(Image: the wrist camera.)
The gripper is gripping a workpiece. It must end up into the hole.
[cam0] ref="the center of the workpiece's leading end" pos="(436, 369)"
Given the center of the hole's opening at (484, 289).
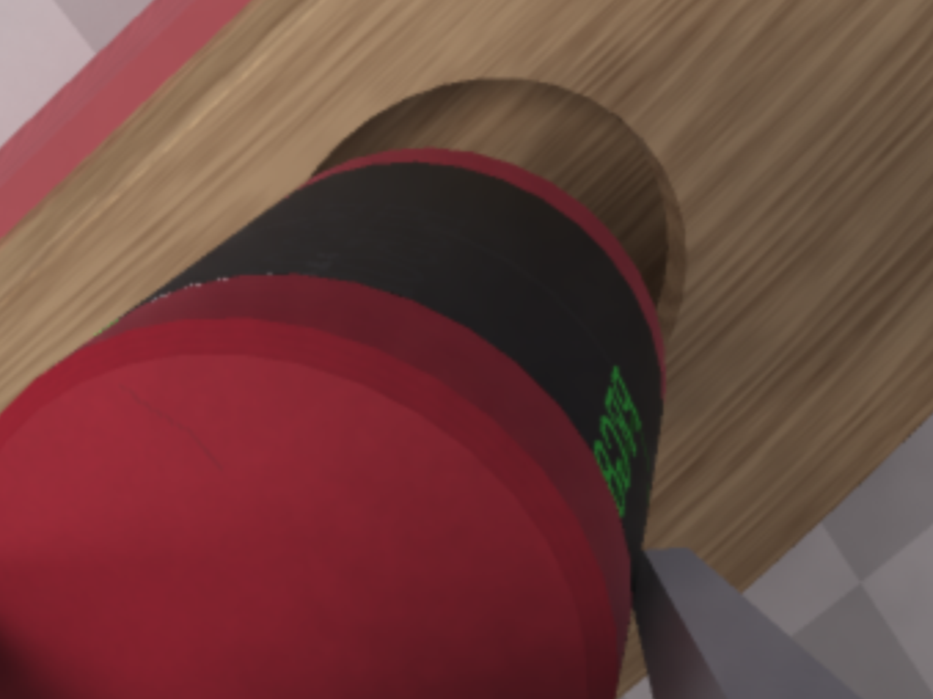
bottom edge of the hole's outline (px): (475, 479)
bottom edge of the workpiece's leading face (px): (425, 556)
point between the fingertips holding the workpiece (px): (303, 585)
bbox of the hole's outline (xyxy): [269, 79, 686, 480]
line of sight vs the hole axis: 25.7°
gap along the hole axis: 24.7 mm
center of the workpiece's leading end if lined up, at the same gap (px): (537, 363)
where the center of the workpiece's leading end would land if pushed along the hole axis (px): (395, 293)

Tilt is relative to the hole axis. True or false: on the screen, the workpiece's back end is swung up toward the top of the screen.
True
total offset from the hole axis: 12.2 mm
